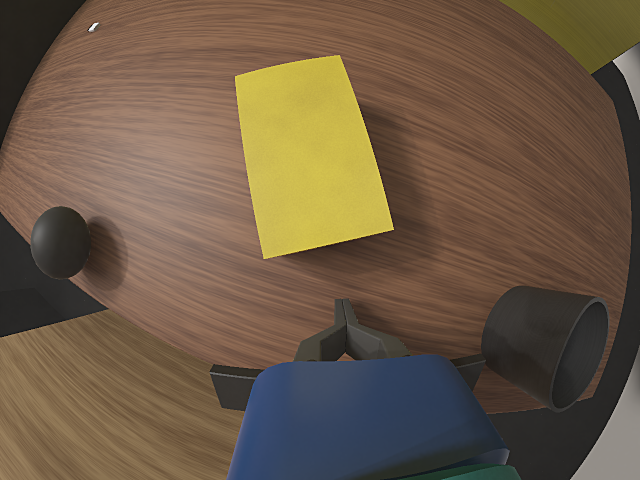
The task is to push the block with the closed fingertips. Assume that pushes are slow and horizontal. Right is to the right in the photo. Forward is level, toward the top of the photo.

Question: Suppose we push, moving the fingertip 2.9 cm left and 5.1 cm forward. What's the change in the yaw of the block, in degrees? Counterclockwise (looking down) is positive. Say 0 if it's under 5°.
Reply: -11
